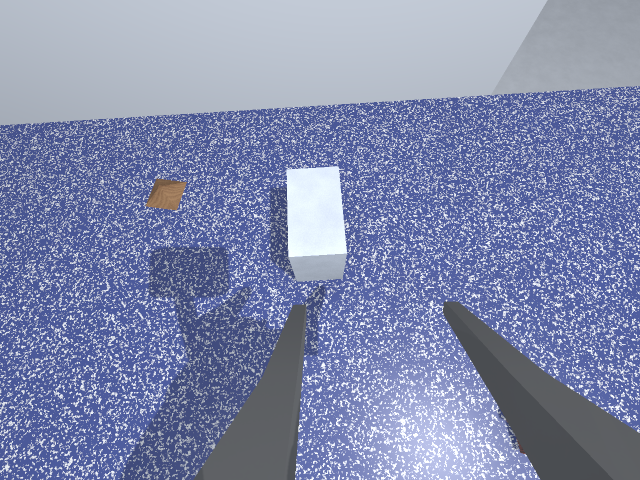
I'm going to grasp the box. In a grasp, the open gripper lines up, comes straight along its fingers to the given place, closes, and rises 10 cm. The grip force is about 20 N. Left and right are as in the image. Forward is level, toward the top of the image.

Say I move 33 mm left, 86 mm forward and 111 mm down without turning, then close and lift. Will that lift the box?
Yes.

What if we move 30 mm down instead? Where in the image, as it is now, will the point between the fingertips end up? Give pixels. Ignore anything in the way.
(366, 318)

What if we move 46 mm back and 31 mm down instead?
(371, 415)

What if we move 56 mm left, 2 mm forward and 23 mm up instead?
(237, 291)

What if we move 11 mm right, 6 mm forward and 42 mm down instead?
(383, 311)

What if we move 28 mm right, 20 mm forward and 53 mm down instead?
(405, 290)

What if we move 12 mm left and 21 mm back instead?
(350, 357)

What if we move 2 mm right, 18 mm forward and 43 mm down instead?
(366, 289)

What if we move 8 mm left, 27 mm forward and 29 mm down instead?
(350, 270)
